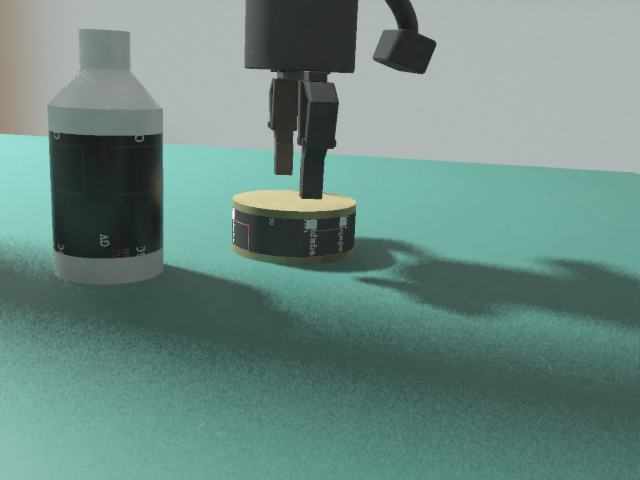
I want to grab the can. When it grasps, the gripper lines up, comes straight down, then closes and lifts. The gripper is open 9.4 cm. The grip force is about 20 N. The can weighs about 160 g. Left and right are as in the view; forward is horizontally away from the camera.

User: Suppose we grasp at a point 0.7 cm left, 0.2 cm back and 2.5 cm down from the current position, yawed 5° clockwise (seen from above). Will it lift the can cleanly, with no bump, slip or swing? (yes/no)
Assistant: yes
